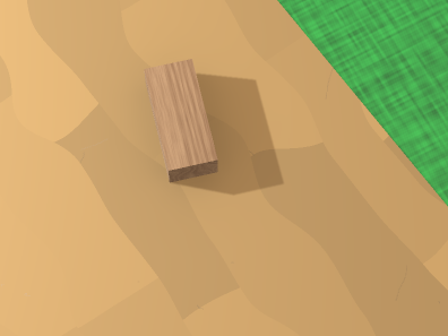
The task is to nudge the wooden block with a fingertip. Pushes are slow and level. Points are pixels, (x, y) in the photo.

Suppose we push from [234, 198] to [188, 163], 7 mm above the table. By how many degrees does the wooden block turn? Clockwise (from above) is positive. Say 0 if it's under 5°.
14
